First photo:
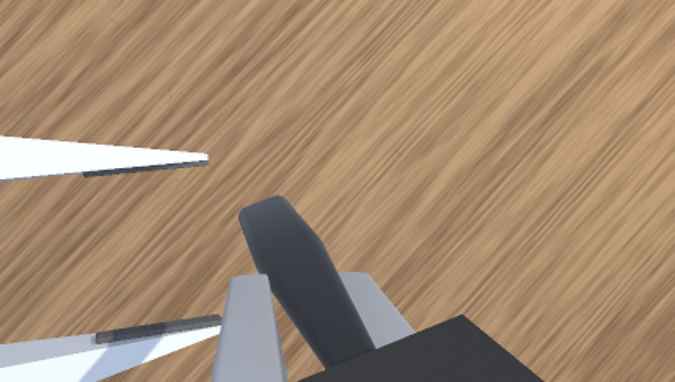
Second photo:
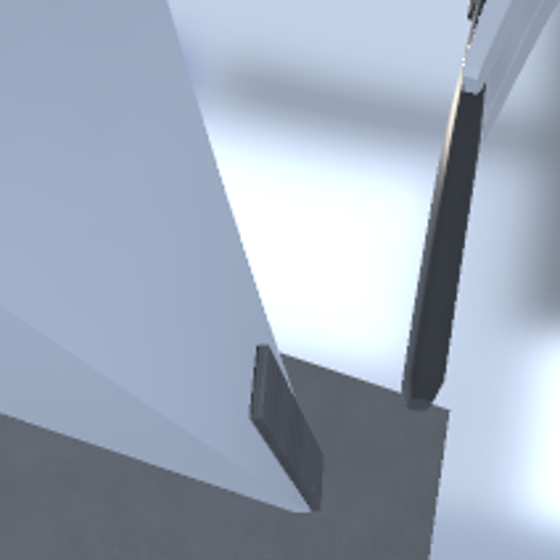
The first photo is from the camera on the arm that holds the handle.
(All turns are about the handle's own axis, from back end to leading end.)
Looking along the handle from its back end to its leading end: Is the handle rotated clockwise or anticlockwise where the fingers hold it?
anticlockwise

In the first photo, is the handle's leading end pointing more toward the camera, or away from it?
away

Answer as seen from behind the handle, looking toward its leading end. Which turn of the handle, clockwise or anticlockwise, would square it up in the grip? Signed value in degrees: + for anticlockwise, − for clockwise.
-19
